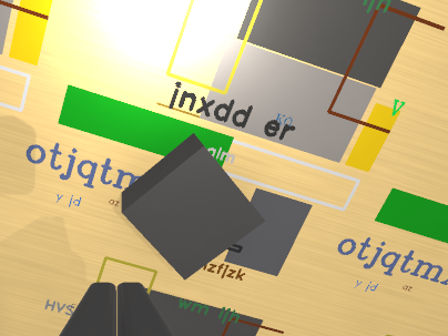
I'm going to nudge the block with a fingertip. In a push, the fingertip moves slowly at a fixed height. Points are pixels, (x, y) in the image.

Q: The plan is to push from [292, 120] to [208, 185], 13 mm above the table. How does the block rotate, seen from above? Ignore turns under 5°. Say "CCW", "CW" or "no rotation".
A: no rotation
